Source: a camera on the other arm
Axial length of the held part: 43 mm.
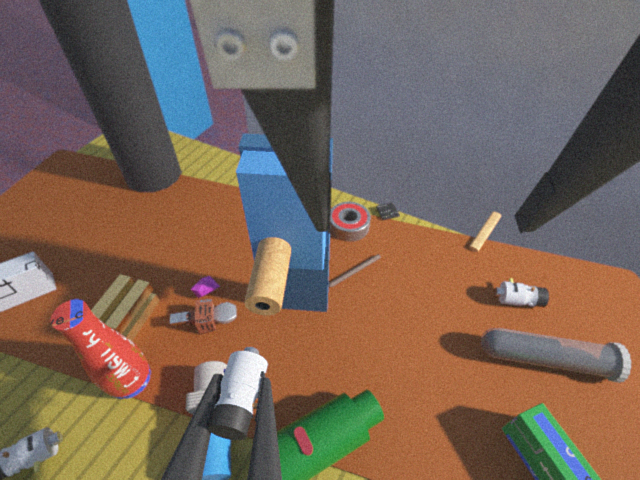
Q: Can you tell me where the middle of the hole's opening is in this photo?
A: [262, 306]

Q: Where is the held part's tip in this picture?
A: [251, 350]

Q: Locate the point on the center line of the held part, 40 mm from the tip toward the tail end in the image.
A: [229, 426]

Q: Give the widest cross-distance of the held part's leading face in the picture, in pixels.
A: 15 px

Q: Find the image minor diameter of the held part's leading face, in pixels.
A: 7 px

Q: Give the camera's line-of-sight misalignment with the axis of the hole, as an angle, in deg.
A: 60°

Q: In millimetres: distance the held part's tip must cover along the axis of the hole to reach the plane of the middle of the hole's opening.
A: 30 mm

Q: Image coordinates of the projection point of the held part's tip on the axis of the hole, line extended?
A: [252, 353]

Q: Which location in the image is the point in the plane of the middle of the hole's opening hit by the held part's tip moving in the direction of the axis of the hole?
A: [261, 303]

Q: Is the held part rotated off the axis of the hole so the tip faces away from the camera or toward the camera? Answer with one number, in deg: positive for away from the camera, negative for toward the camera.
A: 3

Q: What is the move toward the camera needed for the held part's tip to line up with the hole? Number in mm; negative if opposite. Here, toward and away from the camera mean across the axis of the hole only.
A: -3

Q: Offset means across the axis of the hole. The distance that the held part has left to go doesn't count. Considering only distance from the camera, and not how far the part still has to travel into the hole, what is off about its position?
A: It is too close to the camera

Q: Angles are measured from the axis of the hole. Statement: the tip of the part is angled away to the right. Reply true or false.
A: true

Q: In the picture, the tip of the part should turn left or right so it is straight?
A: left
